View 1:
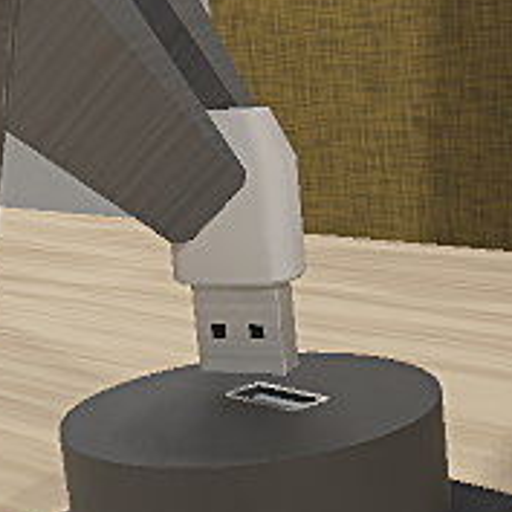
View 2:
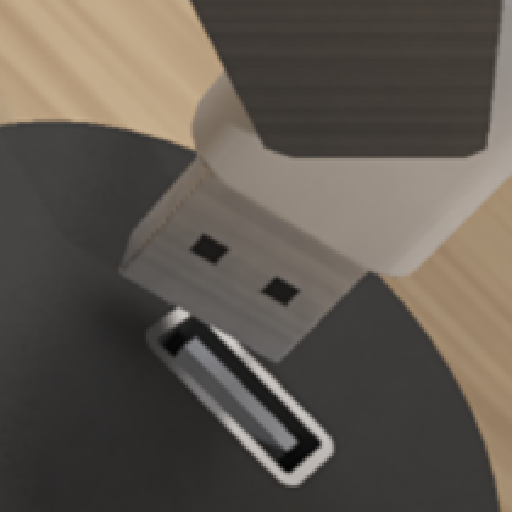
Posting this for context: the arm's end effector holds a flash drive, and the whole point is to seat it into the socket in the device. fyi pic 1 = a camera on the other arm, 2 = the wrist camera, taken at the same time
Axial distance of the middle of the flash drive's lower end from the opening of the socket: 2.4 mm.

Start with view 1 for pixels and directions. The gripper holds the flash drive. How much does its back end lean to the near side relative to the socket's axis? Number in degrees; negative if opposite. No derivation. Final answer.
1

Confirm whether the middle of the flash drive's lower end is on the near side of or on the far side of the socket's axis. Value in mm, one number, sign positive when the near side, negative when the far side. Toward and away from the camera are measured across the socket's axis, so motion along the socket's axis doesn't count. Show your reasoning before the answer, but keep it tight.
View 1: bottom at [249, 369], socket at [275, 396]
View 2: bottom at [204, 298], socket at [240, 393]
Let g be the gap along the axis, d the offset away from view 1's camera, and s the offset to the right in view 1
s ≈ -2.8 mm
In view 1 it looks 3.8 mm out along the axis: 0.96 g + 0.28 d = 3.8
In view 2 it looks -5.9 mm across the axis (right is positive): -0.72 d + 0.7 s = -5.9
Solving: g = 2.4 mm, d = 5.5 mm
Final answer: -5.5

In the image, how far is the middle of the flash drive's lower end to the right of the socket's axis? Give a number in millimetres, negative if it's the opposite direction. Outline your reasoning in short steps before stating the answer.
Bottom at [249, 369], socket at [275, 396]
Gap along the axis ≈ 2.4 mm
Pushed straight in, it lands at [251, 387]
Its miss has a component of 22.6 px left
Scale that way ≈ 7.95 px/mm
Offset = 22.6 / 7.95 = 2.8 mm
Final answer: -2.8

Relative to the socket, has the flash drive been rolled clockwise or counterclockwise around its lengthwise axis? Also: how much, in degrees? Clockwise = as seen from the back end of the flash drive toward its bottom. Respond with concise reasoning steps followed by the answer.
Across its bottom, its midline runs from [207, 368] to [292, 371]
Matched to the socket, that would run from [220, 363] to [280, 376]
So it's rolled about 25° counterclockwise
Final answer: 25° counterclockwise

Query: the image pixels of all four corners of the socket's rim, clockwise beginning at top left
[229, 394], [258, 385], [322, 399], [293, 409]

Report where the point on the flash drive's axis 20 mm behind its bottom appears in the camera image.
[233, 215]

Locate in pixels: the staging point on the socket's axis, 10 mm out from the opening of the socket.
[266, 318]

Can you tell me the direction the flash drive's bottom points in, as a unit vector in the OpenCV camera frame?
[0.12, 0.96, 0.26]

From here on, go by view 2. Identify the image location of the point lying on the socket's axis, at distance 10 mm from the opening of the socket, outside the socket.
[324, 303]

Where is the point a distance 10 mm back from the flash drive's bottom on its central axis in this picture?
[288, 207]

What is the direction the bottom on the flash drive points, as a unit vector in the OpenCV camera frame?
[-0.64, 0.59, 0.49]

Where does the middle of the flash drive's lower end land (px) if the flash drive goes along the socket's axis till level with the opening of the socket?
[186, 319]

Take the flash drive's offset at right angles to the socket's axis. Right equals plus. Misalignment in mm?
-5.8 mm
